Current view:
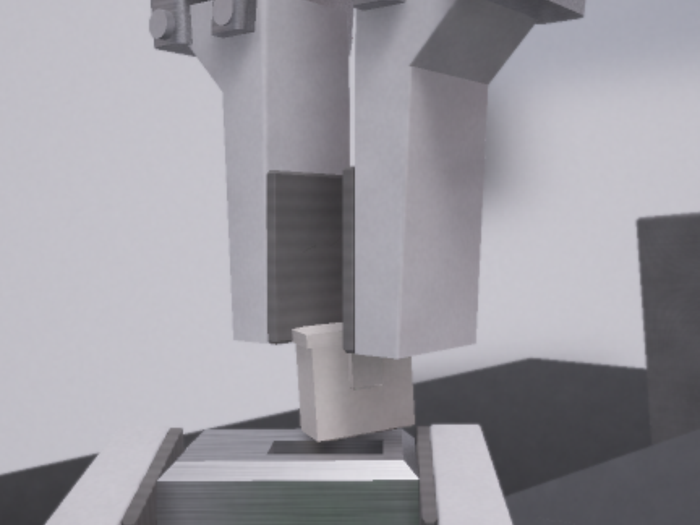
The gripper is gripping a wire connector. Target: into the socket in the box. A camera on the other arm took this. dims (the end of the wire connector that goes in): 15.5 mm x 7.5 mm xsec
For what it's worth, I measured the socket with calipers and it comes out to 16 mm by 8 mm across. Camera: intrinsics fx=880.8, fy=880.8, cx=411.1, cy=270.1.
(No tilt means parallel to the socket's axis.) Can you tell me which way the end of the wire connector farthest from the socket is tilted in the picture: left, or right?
Left

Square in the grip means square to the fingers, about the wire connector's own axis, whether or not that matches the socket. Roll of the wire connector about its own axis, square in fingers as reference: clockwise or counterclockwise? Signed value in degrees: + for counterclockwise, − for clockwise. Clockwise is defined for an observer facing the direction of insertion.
-27

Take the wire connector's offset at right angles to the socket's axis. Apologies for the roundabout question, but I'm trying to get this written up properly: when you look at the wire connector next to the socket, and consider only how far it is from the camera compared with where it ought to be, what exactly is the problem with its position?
It's too far from the camera

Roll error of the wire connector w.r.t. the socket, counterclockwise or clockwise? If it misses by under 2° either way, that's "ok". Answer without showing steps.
Counterclockwise
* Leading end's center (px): (358, 429)
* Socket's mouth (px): (326, 447)
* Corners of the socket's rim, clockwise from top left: (274, 440), (383, 440), (383, 454), (266, 454)
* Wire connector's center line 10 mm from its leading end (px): (354, 364)
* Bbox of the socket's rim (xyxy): [266, 440, 383, 454]
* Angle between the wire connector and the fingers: 4°
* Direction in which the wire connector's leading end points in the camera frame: [0.05, 0.99, 0.09]
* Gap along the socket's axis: 0.7 mm
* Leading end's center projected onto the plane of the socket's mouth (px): (358, 433)
